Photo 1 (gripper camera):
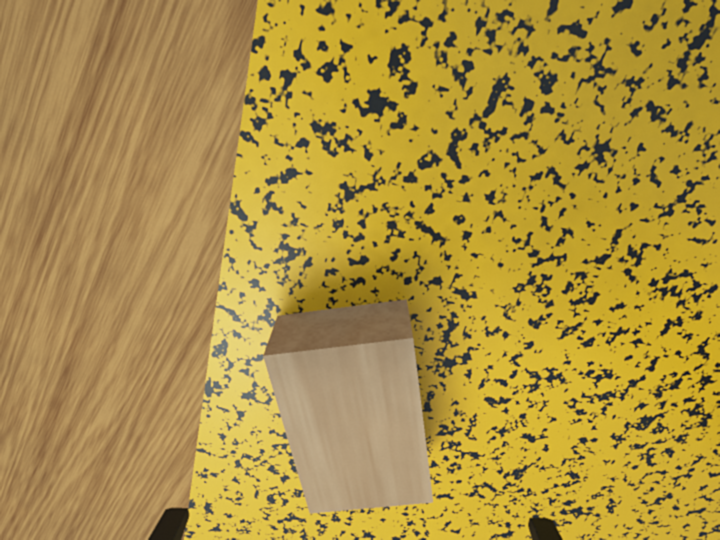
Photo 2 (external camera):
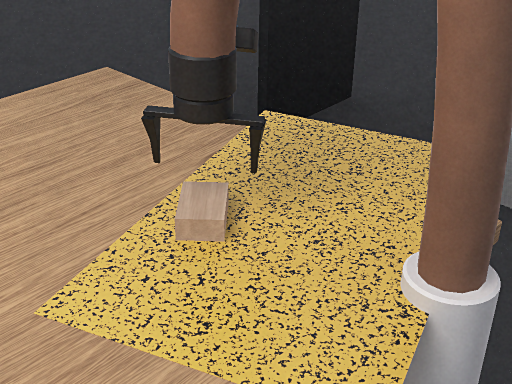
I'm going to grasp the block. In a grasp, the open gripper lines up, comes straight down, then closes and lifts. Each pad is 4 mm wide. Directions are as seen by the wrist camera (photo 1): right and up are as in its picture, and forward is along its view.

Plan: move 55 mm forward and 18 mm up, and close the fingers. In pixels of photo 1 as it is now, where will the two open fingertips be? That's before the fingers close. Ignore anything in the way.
(240, 395) and (478, 401)

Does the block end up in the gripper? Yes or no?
Yes
